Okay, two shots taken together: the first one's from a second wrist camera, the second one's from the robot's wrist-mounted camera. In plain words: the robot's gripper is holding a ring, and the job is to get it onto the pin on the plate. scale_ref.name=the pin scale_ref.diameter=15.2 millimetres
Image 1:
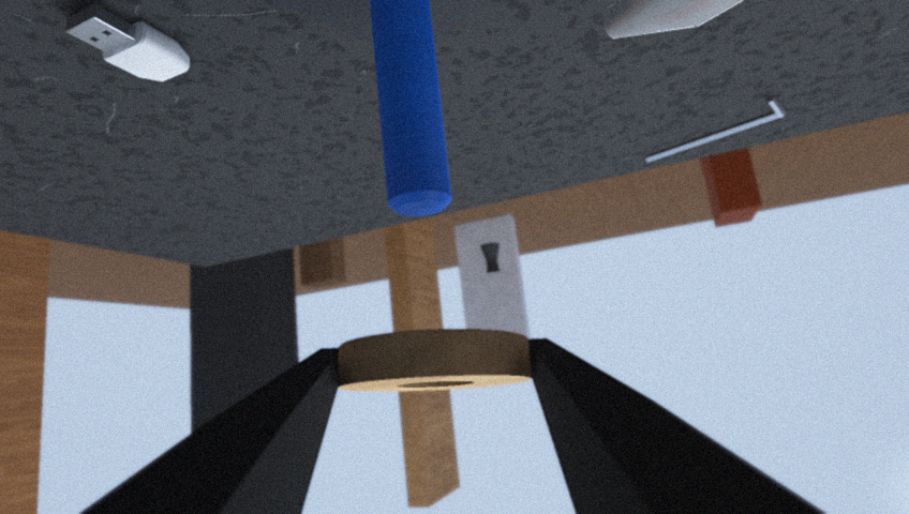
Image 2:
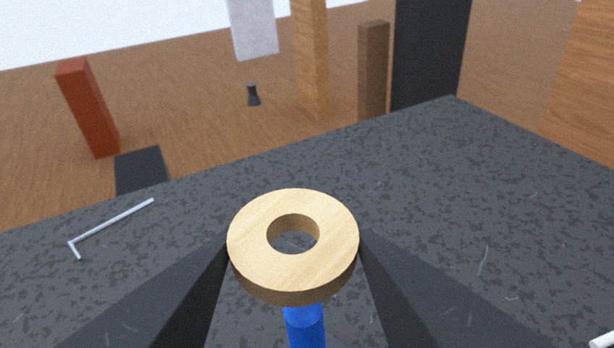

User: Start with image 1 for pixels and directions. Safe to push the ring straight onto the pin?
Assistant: No. Tilt the ring's rear end 3.7 deg to the right and 4.8 deg away from the viewer, pivoting on its leading end. Then push it straight on.
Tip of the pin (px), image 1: (420, 208)
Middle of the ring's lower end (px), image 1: (434, 344)
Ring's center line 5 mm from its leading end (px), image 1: (435, 367)
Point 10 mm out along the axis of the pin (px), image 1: (424, 249)
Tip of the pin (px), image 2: (302, 307)
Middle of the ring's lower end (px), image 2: (294, 250)
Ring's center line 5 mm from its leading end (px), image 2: (293, 240)
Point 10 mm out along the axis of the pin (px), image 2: (299, 290)
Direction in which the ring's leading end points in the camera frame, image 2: [0.01, 0.76, 0.65]
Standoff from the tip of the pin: 31.8 mm
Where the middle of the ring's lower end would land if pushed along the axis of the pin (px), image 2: (302, 307)
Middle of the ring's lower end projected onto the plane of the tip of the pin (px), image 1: (420, 208)

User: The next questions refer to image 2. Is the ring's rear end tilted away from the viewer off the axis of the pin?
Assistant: No

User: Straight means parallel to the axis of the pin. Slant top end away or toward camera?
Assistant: away

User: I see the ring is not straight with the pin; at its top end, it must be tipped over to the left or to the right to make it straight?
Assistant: It must be tipped to the left.

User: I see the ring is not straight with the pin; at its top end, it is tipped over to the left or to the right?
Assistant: It is tipped to the right.
